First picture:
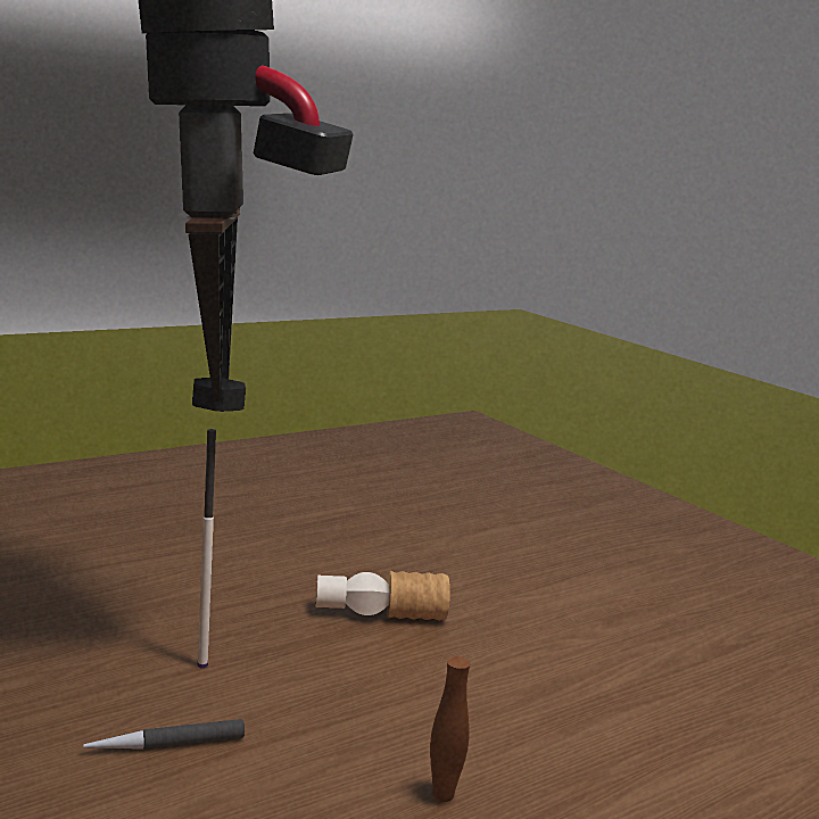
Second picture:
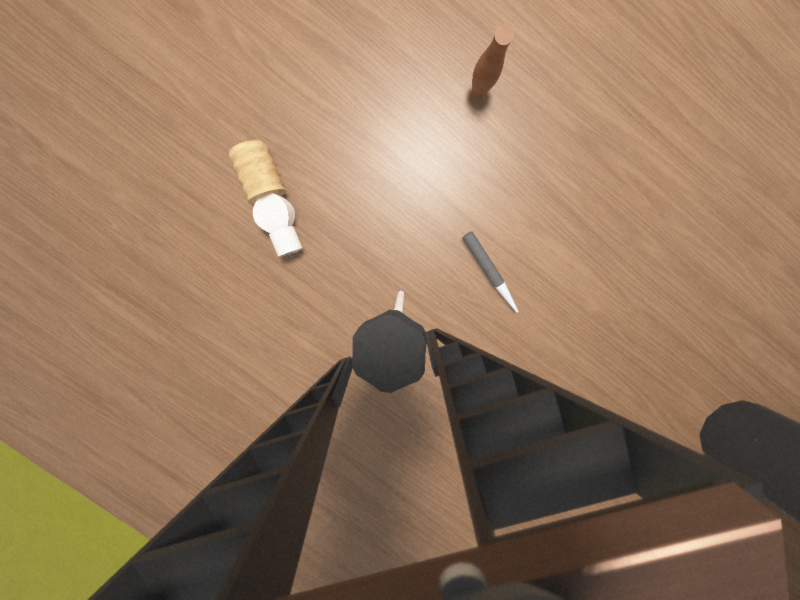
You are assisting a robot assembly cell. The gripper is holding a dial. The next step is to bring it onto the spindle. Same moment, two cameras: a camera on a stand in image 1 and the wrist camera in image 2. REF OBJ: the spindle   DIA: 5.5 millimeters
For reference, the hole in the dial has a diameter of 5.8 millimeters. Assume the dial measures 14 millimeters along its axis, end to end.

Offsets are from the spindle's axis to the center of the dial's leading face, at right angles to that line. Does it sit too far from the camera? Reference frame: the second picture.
No.
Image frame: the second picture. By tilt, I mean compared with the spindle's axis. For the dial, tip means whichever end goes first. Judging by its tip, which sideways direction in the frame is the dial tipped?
Right
